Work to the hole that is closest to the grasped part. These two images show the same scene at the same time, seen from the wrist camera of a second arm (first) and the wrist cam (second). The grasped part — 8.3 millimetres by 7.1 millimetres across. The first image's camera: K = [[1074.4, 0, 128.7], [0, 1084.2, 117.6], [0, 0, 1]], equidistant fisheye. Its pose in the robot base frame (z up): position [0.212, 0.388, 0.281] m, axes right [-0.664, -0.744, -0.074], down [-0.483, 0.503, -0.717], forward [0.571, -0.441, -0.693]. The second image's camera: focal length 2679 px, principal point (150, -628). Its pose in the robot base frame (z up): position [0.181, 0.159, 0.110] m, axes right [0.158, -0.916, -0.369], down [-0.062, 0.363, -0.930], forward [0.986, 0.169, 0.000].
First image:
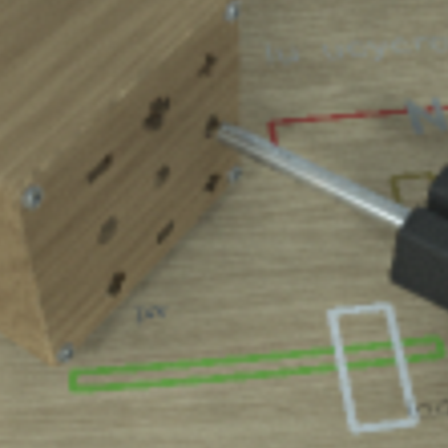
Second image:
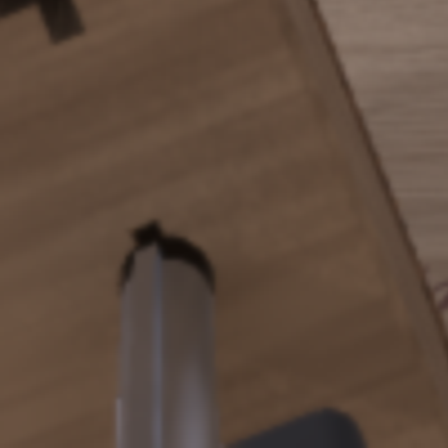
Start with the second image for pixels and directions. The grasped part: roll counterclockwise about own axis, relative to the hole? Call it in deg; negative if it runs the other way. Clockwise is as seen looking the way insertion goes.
0
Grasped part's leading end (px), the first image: (222, 132)
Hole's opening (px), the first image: (211, 126)
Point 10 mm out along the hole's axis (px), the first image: (237, 139)
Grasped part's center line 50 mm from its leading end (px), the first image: (359, 199)
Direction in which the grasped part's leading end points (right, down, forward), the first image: [-0.78, -0.39, 0.49]
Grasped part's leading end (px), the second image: (166, 303)
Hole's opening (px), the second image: (166, 283)
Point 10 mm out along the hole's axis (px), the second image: (167, 328)
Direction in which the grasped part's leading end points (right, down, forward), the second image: [0.00, 0.00, 1.00]
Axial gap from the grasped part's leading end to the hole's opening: 4.3 mm
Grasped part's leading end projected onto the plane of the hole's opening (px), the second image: (166, 285)
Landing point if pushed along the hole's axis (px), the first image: (211, 126)
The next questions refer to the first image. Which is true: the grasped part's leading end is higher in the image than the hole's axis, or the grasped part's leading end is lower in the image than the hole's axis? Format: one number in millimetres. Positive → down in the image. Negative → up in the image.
0.1
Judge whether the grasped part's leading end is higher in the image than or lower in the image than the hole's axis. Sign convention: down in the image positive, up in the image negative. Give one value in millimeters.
0.1
